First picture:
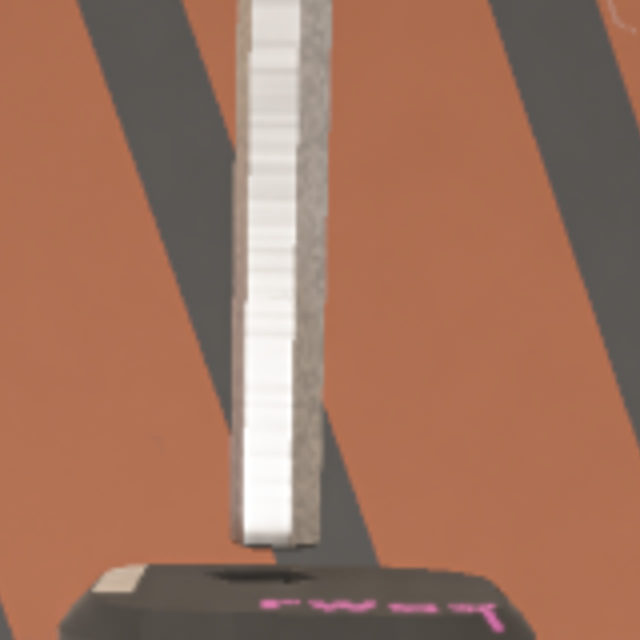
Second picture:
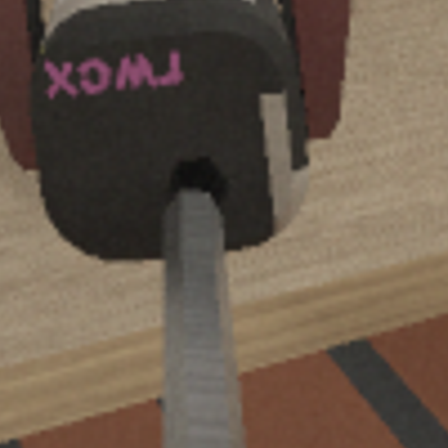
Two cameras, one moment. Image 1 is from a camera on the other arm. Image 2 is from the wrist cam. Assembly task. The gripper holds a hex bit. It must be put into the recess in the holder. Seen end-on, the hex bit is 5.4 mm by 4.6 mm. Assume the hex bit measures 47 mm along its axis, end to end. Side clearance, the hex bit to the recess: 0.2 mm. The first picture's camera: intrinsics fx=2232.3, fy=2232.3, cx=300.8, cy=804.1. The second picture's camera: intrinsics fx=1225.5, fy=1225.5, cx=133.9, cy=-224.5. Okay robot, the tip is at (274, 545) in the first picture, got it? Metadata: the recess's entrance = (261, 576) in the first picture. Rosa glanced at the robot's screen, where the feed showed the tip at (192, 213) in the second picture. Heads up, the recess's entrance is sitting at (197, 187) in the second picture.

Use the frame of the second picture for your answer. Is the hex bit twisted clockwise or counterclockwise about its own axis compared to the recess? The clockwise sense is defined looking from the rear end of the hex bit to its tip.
clockwise
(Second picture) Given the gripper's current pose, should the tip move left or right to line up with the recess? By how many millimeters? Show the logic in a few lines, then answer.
Tip at (192, 213), recess at (197, 187)
Gap along the axis ≈ 1.6 mm
Pushed straight in, it lands at (192, 205)
Its miss has a component of 6.3 px left
Scale that way ≈ 10.58 px/mm
Offset = 6.3 / 10.58 = 0.6 mm
=> 0.6 mm right
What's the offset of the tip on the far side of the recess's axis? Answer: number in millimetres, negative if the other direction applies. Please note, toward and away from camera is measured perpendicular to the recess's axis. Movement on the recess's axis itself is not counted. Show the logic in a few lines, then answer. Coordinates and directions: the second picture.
The second picture: tip at (192, 213), recess at (197, 187)
The first picture: tip at (274, 545), recess at (261, 576)
Let g be the gap along the axis, d the offset away from the second picture's camera, and s the offset to the right in the second picture
s ≈ -0.6 mm
In the second picture it looks 2.2 mm out along the axis: 0.41 g + 0.91 d + 0.01 s = 2.2
In the first picture it looks 1.8 mm out along the axis: 0.99 g + 0.12 d + 0.01 s = 1.8
Solving: g = 1.6 mm, d = 1.7 mm
=> 1.7
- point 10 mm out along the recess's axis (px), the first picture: (264, 400)
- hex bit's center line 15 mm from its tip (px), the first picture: (279, 282)
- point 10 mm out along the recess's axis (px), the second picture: (200, 237)
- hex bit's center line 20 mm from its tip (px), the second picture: (198, 329)
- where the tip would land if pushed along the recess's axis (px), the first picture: (273, 572)
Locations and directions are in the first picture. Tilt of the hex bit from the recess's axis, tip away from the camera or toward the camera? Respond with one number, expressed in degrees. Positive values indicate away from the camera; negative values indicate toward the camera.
0
